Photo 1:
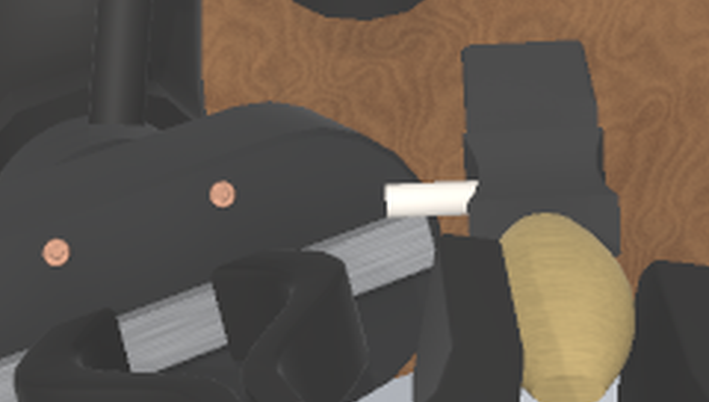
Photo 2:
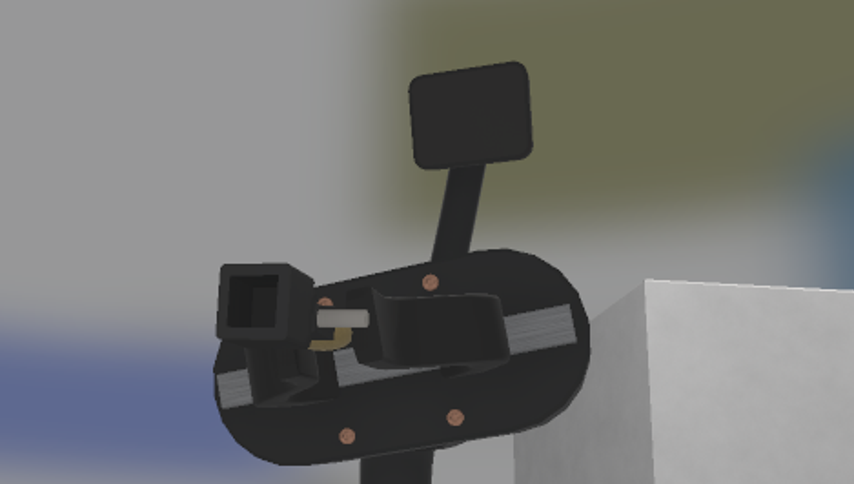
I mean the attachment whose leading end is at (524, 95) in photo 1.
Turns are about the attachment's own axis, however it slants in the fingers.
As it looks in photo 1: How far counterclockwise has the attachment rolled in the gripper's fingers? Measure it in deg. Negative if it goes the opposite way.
+13
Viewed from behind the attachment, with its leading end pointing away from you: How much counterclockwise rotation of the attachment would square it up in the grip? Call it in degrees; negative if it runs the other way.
-13
